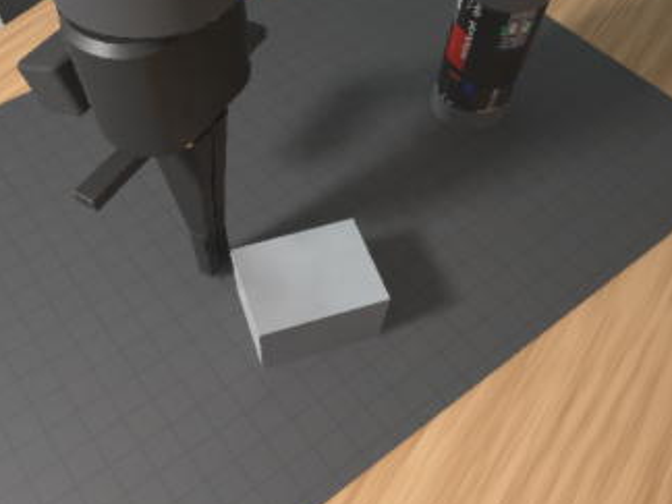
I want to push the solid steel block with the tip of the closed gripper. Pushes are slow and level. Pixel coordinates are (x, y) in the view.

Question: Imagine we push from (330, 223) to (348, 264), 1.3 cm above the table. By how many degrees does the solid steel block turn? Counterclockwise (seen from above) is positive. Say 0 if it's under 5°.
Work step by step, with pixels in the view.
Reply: In the view, it goes mostly down.
The center of mass is at (307, 294). Projected to the push's height, it's at (307, 301).
The push's line passes right of the center of mass.
Pushing down, right of the center of mass, turns it clockwise.
Answer: -20
